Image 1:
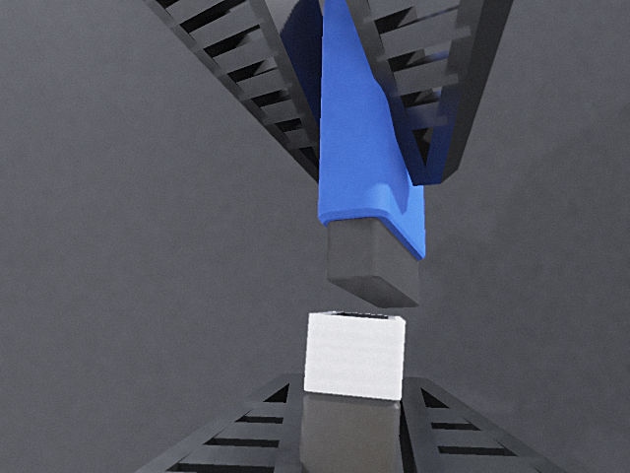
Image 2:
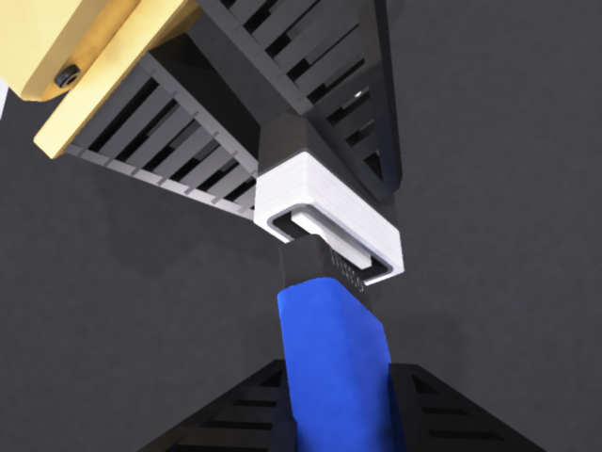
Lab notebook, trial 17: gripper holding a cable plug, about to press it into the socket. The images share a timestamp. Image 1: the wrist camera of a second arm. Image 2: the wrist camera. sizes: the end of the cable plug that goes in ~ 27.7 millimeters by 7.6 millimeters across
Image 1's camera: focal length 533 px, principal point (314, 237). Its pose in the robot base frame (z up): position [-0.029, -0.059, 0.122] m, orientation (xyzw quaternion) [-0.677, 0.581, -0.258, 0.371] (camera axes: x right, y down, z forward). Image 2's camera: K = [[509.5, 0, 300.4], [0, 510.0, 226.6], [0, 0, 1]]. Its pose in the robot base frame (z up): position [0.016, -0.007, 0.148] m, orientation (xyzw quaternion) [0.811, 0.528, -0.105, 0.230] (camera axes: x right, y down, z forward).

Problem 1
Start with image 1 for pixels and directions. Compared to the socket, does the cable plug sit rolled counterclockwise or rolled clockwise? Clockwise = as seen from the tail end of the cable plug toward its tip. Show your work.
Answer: Across its tip, its midline runs from (355, 296) to (402, 294)
Matched to the socket, that would run from (353, 295) to (403, 295)
So it's rolled about 15° clockwise
Answer: clockwise

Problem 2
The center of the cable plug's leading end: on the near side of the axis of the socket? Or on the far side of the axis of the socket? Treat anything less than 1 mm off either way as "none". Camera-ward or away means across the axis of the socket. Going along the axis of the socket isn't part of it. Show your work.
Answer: Image 1: tip at (378, 295), socket at (362, 315)
Image 2: tip at (326, 267), socket at (334, 247)
Let g be the gap along the axis, d the offset away from image 1's camera, and s the offset to the right in image 1
s ≈ 2.3 mm
In image 1 it looks 3.3 mm out along the axis: 1.0 g + 0.02 d = 3.3
In image 2 it looks -1.5 mm across the axis (right is positive): 0.6 d - 0.8 s = -1.5
Solving: g = 3.3 mm, d = 0.6 mm
Answer: none

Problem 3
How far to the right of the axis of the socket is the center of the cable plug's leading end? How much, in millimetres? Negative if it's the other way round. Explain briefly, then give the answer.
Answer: Tip at (378, 295), socket at (362, 315)
Gap along the axis ≈ 3.3 mm
Pushed straight in, it lands at (377, 316)
Its miss has a component of 14.9 px right
Scale that way ≈ 6.49 px/mm
Offset = 14.9 / 6.49 = 2.3 mm
Answer: 2.3

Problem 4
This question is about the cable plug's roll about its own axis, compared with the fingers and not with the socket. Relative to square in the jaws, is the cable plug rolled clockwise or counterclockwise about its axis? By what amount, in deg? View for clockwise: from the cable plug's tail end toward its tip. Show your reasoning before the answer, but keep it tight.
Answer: Across its tip, its midline runs from (355, 296) to (402, 294)
Square in the fingers, that would run from (359, 297) to (398, 292)
So it's rolled about 22° counterclockwise
Answer: counterclockwise, 22°

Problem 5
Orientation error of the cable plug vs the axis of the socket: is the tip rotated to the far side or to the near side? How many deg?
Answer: near side, 9°

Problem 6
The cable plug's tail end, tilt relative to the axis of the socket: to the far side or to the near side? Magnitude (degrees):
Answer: far side, 9°
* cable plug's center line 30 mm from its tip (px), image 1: (377, 121)
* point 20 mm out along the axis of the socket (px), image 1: (370, 188)
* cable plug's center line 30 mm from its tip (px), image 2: (359, 437)
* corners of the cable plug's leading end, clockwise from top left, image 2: (275, 245), (317, 230), (368, 286), (334, 296)
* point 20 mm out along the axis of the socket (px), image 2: (338, 349)
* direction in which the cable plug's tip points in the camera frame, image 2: [-0.14, -0.85, 0.51]
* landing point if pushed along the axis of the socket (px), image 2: (326, 253)

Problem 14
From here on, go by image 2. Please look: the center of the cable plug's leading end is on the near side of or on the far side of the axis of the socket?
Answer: far side
